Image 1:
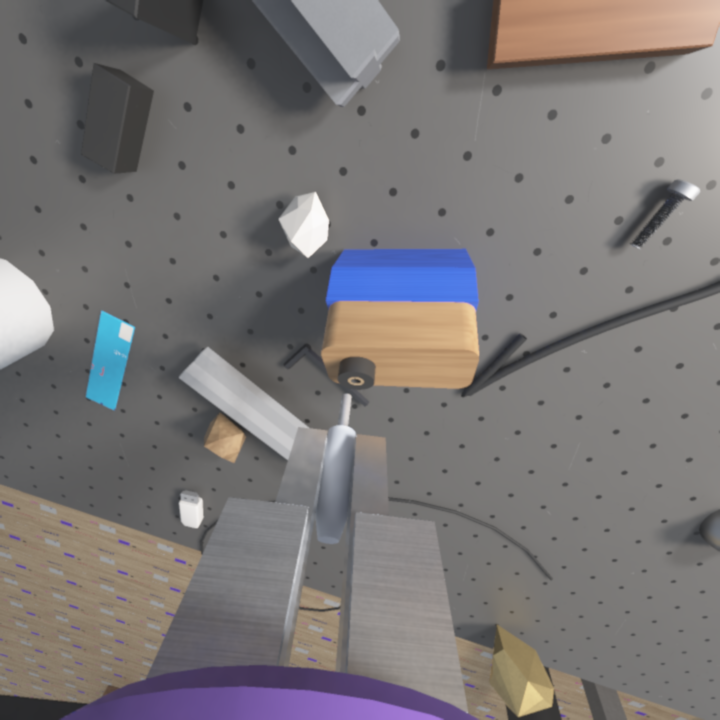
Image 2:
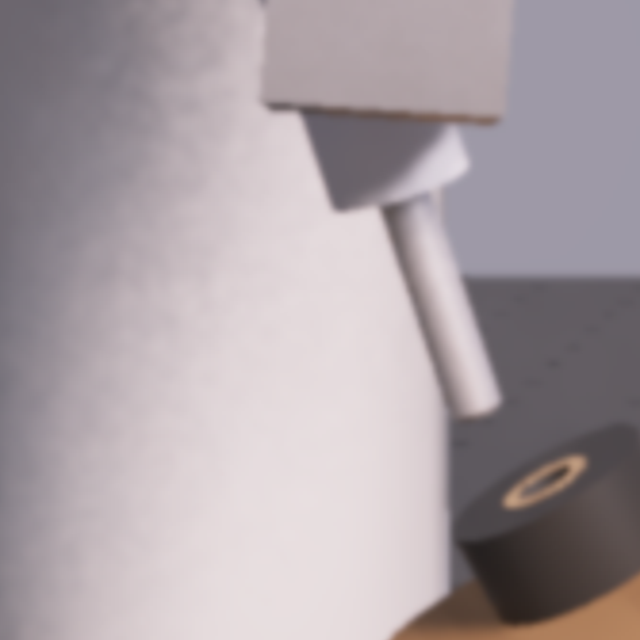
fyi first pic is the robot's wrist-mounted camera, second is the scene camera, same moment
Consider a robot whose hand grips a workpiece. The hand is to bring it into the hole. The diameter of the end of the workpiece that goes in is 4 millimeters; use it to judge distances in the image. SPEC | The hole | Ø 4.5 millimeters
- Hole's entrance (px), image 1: (355, 381)
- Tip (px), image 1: (346, 395)
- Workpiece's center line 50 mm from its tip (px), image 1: (331, 517)
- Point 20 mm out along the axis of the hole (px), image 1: (350, 425)
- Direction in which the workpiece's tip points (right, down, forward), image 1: [0.08, -0.74, 0.67]
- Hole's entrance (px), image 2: (544, 482)
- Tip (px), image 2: (477, 414)
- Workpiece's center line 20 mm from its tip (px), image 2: (391, 161)
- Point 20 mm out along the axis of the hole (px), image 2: (411, 248)
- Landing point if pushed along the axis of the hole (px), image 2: (517, 485)
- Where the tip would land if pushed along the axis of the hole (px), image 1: (348, 382)
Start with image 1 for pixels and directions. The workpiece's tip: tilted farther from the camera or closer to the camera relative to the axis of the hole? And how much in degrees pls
Farther, 11°
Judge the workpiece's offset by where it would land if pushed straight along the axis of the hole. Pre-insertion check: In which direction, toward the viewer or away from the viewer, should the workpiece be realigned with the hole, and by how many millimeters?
Toward the viewer, 2.1 mm
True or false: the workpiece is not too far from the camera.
False
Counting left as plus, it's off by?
3.1 mm
